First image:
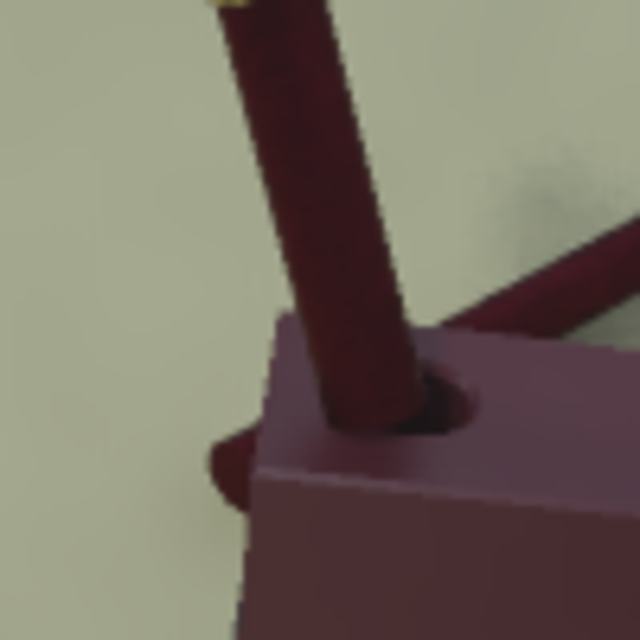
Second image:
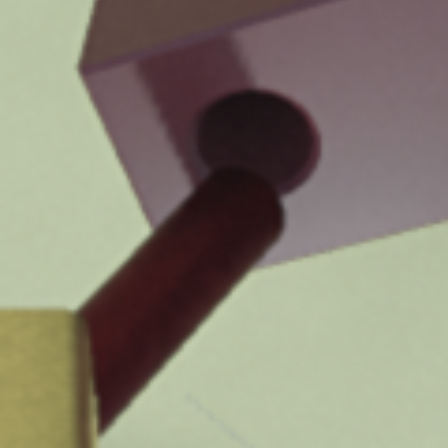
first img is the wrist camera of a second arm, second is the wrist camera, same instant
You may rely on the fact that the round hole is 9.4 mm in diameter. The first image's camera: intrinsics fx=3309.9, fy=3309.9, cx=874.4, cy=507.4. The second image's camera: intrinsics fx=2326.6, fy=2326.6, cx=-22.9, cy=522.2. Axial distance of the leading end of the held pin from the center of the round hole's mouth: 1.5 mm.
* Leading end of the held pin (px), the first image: (376, 409)
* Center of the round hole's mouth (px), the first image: (411, 396)
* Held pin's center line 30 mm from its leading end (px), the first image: (280, 36)
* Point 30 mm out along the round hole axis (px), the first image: (449, 55)
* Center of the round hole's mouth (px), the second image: (253, 145)
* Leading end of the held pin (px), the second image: (241, 209)
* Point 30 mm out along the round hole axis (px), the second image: (218, 377)
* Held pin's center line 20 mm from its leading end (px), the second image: (125, 333)
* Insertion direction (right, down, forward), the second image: [0.17, -0.67, 0.72]
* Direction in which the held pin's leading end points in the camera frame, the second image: [0.52, -0.56, 0.65]
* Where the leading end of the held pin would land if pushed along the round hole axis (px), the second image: (243, 198)
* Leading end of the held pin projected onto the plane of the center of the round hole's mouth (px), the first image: (375, 426)
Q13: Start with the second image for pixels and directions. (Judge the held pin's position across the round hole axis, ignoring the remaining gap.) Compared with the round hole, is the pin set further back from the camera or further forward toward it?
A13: Further back
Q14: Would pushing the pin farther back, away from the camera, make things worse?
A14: Yes
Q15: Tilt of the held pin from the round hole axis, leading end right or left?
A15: Right
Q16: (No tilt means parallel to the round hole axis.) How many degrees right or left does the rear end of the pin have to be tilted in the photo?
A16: 21° right.
